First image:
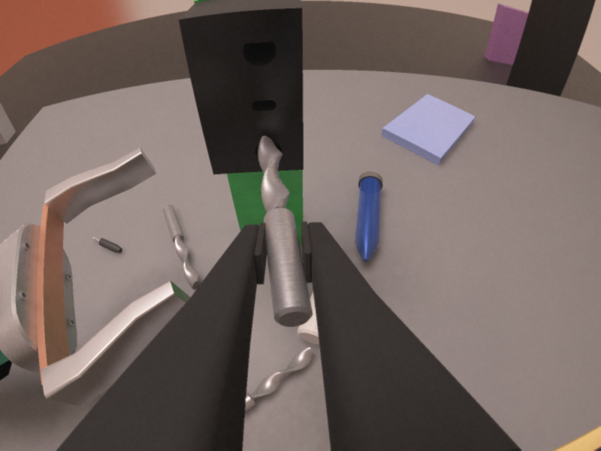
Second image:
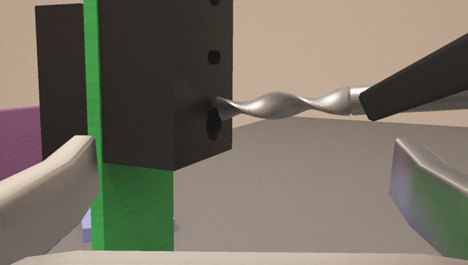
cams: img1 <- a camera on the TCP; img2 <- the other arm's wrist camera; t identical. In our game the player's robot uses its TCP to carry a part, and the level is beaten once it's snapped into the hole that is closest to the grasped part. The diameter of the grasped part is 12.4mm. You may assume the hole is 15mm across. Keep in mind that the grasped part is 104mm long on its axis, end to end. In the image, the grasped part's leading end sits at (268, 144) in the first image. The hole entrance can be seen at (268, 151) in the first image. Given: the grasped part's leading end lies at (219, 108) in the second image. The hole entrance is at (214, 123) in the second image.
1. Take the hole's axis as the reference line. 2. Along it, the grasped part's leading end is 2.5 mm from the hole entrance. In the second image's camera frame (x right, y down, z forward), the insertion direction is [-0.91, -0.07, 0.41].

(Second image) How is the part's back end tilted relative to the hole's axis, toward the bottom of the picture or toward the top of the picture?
Up
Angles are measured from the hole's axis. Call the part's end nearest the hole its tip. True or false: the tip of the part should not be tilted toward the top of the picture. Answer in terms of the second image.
False
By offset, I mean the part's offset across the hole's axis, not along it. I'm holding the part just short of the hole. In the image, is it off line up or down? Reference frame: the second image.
up
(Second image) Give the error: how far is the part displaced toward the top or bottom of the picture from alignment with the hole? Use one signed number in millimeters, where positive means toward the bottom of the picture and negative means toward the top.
-7.0 mm
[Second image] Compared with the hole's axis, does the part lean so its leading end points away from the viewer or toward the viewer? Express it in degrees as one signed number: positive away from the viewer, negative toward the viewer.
-5
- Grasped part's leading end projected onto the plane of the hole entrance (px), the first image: (268, 141)
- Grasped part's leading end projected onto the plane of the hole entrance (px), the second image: (214, 108)
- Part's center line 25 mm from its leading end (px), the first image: (272, 171)
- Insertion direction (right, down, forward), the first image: [-0.05, -0.78, 0.63]
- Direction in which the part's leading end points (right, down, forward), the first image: [-0.14, -0.70, 0.70]
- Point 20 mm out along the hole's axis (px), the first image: (267, 175)
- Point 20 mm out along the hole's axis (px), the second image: (254, 126)
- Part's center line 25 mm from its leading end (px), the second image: (273, 105)
